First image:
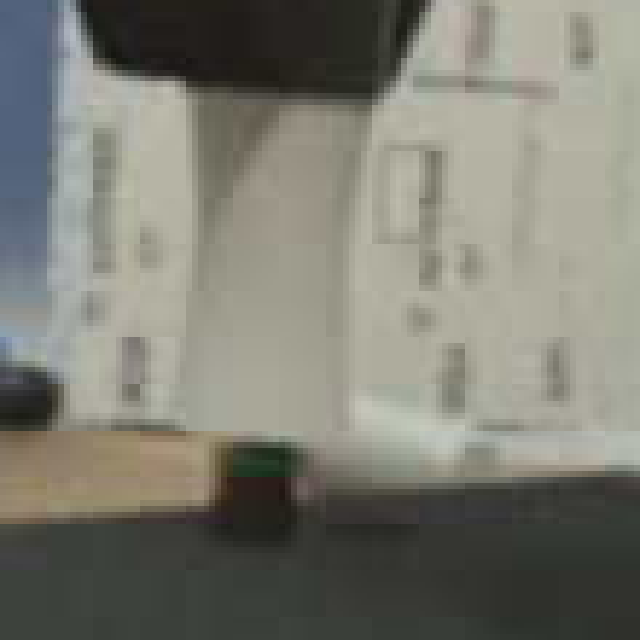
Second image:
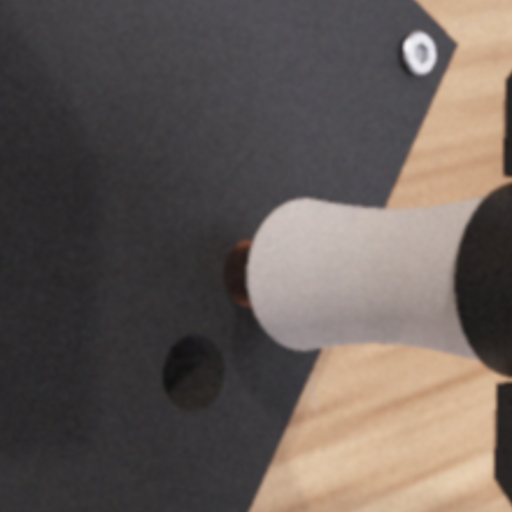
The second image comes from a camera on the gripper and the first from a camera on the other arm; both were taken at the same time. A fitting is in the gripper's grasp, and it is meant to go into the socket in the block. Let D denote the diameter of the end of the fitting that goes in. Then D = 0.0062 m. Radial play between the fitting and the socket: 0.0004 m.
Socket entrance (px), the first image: [369, 530]
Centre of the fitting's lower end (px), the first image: [252, 537]
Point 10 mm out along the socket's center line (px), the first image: [379, 397]
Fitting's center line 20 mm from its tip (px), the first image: [270, 258]
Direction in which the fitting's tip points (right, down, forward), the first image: [-0.07, 0.99, 0.08]
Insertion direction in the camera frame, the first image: [-0.07, 0.99, 0.08]
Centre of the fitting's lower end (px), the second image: [248, 273]
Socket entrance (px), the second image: [194, 373]
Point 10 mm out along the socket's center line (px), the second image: [264, 382]
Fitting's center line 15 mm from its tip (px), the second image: [361, 276]
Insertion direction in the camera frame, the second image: [-0.56, -0.03, 0.83]
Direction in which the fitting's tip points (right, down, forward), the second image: [-0.56, -0.03, 0.83]
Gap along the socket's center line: 0.1 mm
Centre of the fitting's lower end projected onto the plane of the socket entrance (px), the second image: [247, 273]
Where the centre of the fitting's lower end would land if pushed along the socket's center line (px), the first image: [251, 539]
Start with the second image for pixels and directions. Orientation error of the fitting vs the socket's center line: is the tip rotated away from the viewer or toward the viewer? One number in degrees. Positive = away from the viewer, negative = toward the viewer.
0.0
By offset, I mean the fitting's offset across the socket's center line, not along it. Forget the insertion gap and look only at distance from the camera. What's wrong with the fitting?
Too far from the camera.
